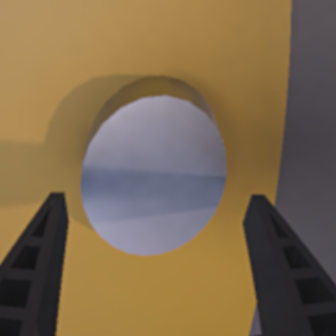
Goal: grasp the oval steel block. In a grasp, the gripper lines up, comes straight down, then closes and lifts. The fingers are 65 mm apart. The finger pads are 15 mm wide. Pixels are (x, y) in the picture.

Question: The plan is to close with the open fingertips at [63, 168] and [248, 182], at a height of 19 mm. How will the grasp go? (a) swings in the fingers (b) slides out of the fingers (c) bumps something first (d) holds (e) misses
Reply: e
